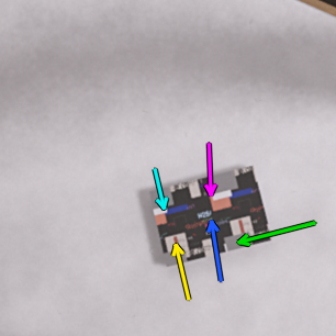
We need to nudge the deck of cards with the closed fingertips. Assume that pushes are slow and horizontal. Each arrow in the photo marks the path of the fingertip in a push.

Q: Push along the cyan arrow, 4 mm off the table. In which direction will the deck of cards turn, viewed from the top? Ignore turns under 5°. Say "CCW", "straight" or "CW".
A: CCW
